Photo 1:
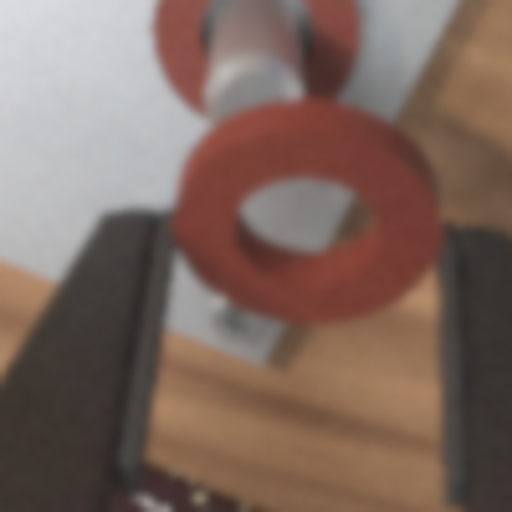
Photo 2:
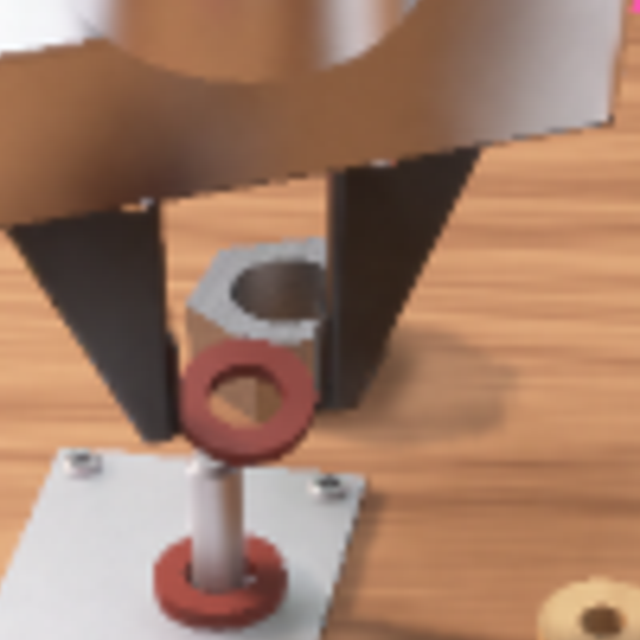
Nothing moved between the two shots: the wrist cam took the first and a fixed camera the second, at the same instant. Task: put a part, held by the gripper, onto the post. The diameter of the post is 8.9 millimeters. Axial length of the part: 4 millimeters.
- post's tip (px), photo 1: x=253, y=107
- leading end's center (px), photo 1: x=309, y=199
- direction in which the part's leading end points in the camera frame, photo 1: [0.01, -0.73, 0.68]
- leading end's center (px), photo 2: x=246, y=409
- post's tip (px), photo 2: x=213, y=456
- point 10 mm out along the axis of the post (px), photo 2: x=210, y=406
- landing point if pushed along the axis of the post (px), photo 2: x=248, y=466
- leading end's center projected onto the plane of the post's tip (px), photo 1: x=306, y=152

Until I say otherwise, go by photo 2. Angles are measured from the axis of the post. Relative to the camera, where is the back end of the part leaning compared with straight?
Toward the camera

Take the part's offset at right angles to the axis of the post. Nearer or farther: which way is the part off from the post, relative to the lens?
Nearer

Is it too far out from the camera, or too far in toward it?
Too far in toward the camera, 3.2 mm.

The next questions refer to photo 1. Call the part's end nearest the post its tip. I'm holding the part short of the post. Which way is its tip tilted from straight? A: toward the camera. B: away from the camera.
A

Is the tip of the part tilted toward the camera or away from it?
toward
